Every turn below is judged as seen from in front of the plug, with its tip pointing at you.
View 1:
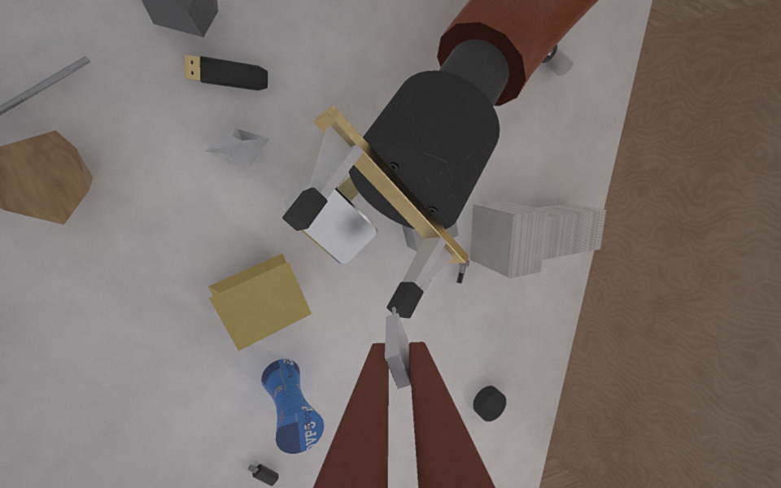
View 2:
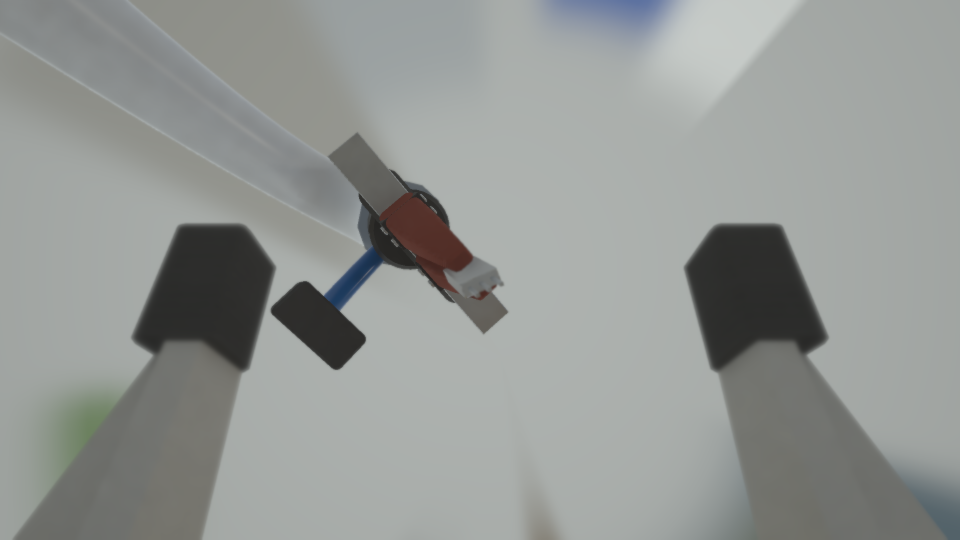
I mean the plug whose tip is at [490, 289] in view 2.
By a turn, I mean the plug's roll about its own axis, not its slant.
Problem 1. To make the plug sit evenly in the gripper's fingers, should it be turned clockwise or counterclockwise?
counterclockwise
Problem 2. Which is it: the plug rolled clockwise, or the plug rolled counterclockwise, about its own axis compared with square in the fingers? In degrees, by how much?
clockwise, 17°
